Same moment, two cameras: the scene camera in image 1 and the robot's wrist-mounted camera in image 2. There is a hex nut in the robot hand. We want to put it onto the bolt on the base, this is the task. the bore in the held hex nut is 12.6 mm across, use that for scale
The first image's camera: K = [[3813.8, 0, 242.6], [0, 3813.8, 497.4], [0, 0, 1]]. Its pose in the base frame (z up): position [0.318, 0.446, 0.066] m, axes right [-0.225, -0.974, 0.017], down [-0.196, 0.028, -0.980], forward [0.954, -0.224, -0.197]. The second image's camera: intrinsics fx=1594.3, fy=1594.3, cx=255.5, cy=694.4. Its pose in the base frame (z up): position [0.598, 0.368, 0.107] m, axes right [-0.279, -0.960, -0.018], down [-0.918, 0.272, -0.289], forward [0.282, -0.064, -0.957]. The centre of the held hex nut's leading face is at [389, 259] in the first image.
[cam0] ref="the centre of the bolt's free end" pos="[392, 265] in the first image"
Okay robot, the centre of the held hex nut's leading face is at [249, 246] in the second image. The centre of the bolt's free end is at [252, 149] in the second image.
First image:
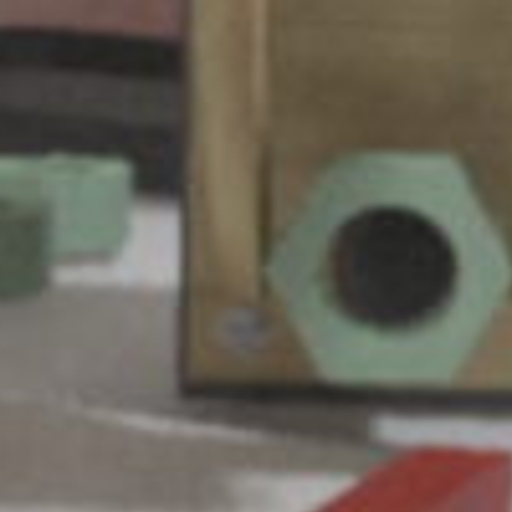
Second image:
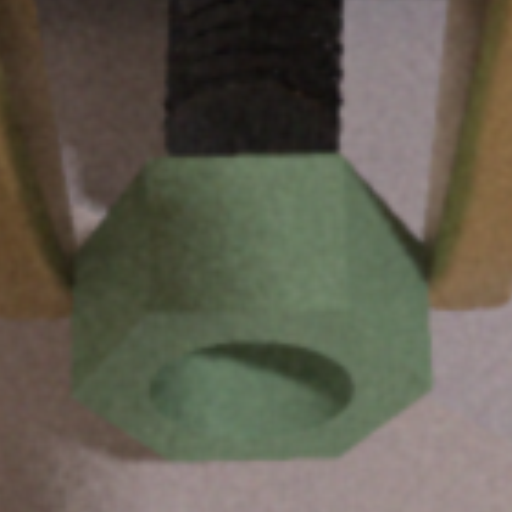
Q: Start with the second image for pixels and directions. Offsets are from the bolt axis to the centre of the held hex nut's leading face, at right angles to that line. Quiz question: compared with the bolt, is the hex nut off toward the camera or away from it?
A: Toward it

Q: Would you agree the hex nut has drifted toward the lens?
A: Yes

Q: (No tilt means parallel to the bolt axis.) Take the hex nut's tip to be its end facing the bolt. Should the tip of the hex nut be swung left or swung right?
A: It should be swung right.

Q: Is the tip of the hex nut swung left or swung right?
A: It's swung left.
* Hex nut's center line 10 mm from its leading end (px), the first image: [389, 274]
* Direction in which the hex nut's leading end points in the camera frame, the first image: [0.04, -0.19, 0.98]
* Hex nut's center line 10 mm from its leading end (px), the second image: [251, 389]
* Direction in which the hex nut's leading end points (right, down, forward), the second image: [-0.01, -0.96, 0.29]
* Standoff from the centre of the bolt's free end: 8.4 mm
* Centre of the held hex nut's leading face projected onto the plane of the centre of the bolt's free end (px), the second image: [252, 133]
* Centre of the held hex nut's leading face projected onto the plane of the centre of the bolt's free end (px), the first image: [393, 247]
